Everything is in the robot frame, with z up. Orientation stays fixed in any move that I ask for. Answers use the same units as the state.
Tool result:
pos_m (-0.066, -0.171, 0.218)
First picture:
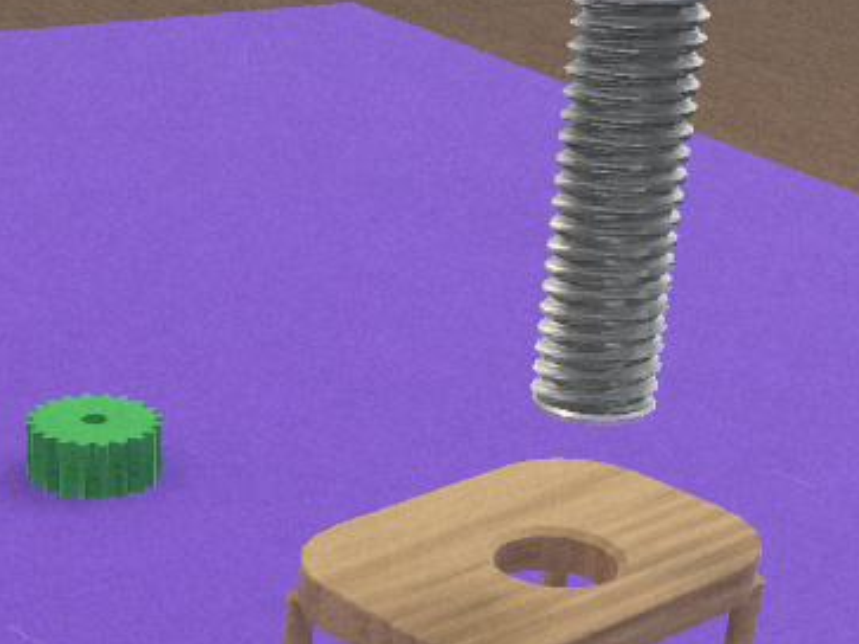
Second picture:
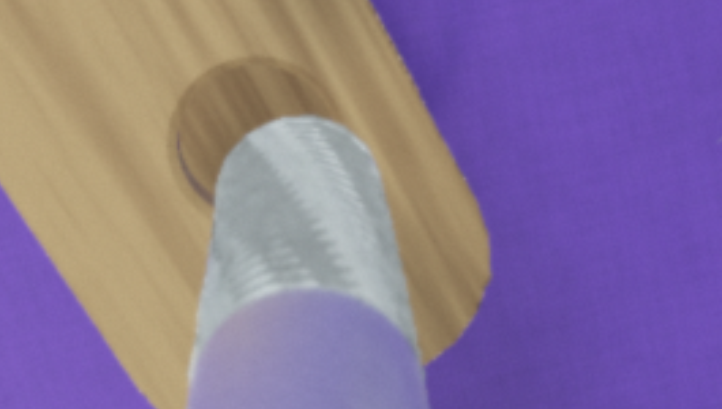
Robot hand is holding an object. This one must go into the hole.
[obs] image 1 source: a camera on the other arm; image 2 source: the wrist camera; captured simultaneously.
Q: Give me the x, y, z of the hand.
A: (-0.066, -0.171, 0.218)
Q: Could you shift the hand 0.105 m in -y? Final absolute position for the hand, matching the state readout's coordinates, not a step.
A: (-0.066, -0.276, 0.218)
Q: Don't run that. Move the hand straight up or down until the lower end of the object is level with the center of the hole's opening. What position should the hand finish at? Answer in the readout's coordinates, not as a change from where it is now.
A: (-0.066, -0.171, 0.189)
